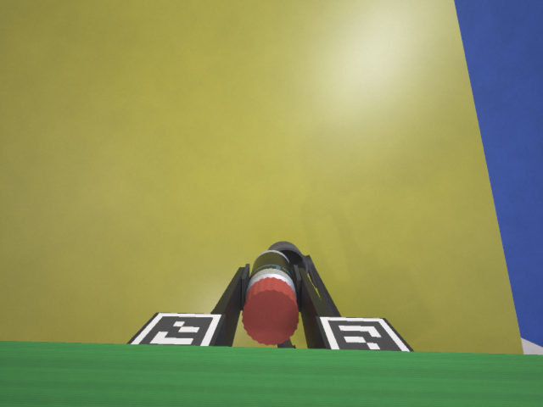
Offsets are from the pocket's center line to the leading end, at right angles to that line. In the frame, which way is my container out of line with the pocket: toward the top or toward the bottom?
top

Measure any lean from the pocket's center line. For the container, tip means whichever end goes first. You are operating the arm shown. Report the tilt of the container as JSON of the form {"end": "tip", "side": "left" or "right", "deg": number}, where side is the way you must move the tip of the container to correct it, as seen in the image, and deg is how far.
{"end": "tip", "side": "left", "deg": 2}

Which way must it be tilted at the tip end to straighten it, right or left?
left

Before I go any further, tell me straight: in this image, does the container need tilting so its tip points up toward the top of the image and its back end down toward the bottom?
No

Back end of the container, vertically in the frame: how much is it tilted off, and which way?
4°, down

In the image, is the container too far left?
Yes
